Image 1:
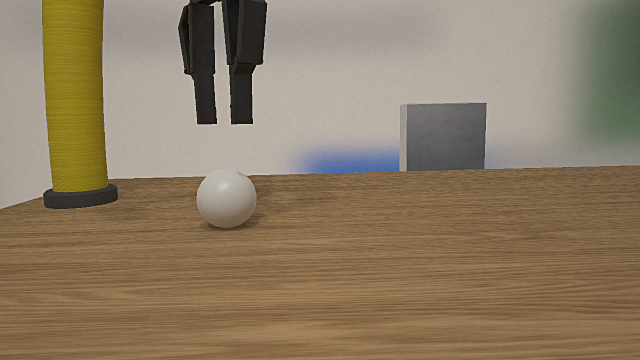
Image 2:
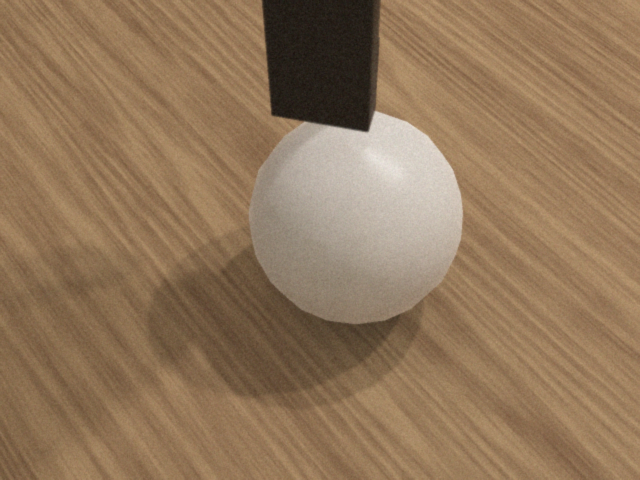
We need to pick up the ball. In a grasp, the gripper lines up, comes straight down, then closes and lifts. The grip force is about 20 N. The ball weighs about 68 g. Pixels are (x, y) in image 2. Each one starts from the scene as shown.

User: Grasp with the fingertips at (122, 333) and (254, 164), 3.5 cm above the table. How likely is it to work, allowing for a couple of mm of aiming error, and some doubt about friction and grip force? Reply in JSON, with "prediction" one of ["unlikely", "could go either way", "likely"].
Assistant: {"prediction": "unlikely"}

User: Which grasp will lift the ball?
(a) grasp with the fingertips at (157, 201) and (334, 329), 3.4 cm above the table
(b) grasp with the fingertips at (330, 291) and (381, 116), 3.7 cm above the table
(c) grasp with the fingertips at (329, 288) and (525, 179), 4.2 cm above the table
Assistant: (b)

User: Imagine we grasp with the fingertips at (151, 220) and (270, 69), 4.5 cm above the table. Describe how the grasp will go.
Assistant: The fingers miss it, and close on air.

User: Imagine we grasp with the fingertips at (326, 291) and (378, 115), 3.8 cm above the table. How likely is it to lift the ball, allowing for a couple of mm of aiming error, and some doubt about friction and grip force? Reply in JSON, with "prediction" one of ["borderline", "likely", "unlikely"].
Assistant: {"prediction": "borderline"}

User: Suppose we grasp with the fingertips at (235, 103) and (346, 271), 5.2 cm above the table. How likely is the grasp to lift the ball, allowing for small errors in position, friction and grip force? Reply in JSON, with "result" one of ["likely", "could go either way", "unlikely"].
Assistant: {"result": "unlikely"}

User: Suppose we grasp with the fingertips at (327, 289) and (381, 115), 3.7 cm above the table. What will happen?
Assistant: It's held firmly, and lifts cleanly.

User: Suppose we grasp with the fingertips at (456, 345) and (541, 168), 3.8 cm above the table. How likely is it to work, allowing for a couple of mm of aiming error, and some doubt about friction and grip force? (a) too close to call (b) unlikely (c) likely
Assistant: b

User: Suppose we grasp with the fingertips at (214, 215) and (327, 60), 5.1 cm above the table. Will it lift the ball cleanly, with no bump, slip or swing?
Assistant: No
